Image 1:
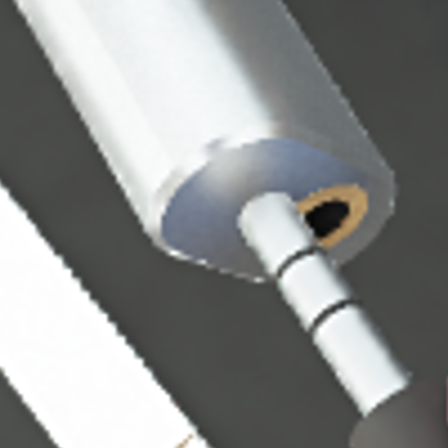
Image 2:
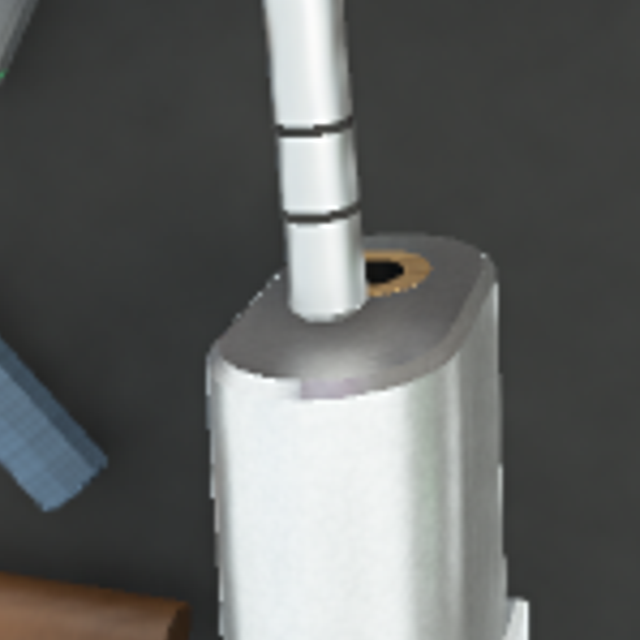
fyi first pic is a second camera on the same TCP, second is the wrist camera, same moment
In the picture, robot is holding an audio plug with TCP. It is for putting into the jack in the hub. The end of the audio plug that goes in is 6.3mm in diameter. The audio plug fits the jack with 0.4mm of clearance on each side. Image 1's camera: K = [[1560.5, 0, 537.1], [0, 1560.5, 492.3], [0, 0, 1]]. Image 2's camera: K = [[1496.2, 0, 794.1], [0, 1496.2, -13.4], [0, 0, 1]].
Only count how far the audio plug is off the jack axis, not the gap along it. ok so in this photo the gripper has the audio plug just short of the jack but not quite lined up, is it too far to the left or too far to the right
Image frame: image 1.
too far to the left

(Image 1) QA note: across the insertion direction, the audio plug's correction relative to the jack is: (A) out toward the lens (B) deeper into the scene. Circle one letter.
B

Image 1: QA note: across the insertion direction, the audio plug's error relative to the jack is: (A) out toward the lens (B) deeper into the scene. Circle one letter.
A

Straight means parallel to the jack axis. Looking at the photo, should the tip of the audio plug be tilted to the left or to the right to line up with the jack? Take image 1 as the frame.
To the right.

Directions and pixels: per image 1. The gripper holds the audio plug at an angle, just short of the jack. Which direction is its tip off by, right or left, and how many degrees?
Left, 2 degrees
